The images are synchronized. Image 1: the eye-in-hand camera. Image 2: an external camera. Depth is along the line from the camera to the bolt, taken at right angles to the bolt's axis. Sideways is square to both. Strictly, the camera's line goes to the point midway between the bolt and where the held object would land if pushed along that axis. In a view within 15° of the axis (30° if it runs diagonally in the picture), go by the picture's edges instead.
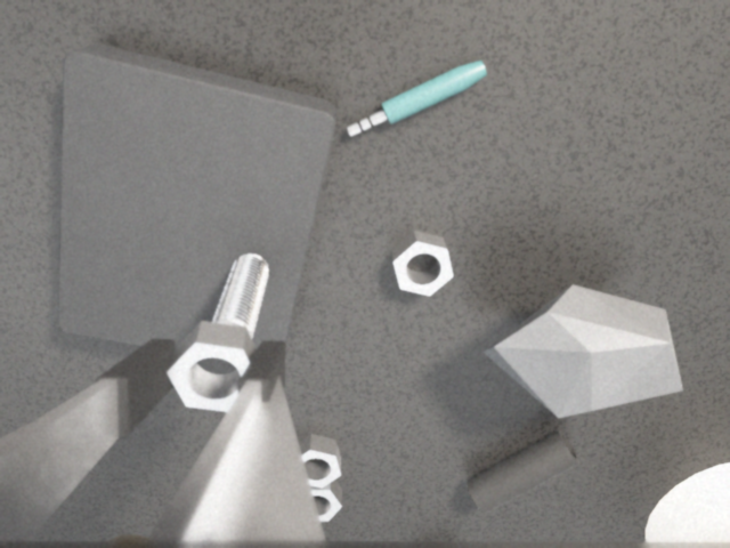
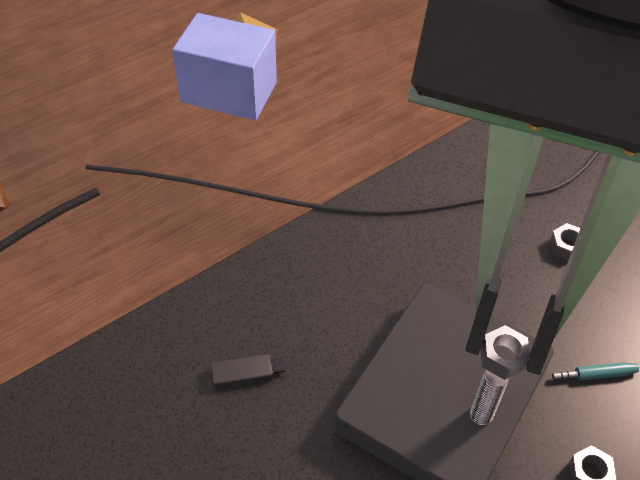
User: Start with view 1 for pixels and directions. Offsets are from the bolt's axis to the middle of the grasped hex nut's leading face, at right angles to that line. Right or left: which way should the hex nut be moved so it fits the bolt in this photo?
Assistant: right
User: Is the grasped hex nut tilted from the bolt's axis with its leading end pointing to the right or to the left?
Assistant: Left
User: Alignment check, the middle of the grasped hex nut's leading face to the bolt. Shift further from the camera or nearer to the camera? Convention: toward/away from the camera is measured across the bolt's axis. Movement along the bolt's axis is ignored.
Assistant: Further
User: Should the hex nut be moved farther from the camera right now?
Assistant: Yes
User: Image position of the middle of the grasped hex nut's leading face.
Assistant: [219, 354]
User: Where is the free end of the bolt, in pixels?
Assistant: [230, 337]
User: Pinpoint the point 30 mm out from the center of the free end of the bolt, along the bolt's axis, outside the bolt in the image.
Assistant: [207, 409]
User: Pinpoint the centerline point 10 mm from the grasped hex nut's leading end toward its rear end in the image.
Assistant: [214, 378]
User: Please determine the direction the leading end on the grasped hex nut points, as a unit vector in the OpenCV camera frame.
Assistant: [-0.10, -0.47, 0.88]
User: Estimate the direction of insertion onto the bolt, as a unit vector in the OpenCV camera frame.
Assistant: [-0.03, -0.47, 0.88]
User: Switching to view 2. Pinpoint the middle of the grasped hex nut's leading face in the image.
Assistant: [501, 358]
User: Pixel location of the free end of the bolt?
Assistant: [497, 375]
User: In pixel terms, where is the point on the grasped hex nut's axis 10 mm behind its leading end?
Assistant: [507, 347]
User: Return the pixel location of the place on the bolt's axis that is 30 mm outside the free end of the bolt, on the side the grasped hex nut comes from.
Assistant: [510, 341]
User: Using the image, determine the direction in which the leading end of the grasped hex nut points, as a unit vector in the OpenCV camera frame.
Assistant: [-0.08, 0.59, 0.80]
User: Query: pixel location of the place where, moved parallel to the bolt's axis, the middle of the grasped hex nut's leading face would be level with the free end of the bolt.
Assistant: [496, 370]
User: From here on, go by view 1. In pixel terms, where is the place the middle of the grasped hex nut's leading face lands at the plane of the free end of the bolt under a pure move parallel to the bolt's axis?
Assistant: [227, 330]
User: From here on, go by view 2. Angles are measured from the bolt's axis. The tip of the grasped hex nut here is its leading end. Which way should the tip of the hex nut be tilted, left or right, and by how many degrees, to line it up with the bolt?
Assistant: Right, 3.6 degrees
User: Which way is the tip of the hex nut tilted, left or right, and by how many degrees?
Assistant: Left, 3.6 degrees
